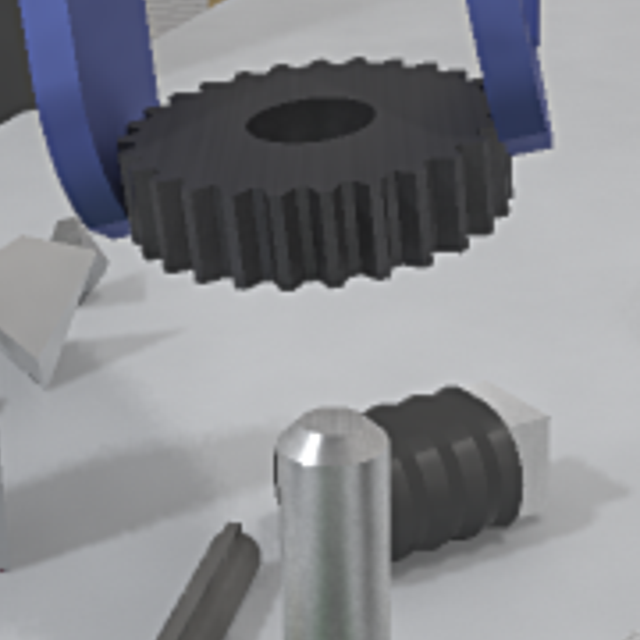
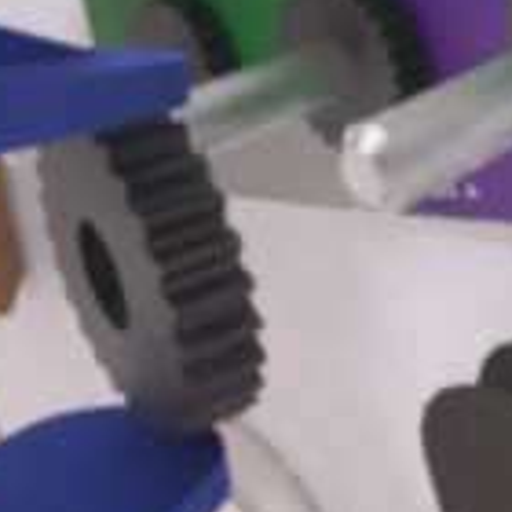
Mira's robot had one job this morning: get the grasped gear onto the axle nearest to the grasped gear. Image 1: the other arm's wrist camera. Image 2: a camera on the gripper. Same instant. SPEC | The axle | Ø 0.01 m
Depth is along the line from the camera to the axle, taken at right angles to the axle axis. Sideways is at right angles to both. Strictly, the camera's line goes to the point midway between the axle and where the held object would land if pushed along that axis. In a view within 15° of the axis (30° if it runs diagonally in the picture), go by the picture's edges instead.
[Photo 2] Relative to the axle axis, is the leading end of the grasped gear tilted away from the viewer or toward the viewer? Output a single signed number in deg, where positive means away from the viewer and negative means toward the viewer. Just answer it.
-4
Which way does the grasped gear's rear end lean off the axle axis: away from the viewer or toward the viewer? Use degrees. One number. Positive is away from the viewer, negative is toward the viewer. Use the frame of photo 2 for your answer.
4
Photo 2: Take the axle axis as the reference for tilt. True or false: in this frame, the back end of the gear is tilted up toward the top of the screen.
True
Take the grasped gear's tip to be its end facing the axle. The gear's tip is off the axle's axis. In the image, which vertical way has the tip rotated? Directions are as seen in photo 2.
Down
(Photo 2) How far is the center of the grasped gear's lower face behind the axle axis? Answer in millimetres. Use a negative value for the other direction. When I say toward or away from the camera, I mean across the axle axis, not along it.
3.2
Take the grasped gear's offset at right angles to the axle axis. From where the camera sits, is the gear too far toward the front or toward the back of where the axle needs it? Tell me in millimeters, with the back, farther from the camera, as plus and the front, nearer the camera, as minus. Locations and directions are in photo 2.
+3.2 mm
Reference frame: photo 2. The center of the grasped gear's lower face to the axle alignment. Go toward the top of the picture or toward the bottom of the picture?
Down
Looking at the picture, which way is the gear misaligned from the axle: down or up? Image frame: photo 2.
Up
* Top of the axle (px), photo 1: (332, 420)
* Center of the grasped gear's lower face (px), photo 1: (320, 206)
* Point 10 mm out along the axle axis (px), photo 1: (329, 316)
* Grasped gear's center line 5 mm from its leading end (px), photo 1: (314, 150)
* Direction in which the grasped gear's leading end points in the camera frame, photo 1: [0.11, 0.90, 0.41]
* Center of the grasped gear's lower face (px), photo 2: (174, 250)
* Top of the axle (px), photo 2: (361, 176)
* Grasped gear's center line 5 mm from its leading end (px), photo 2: (127, 267)
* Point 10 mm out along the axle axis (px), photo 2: (286, 213)
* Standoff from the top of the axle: 21.1 mm
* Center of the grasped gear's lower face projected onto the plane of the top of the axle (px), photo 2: (338, 170)
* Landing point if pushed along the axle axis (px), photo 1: (325, 438)
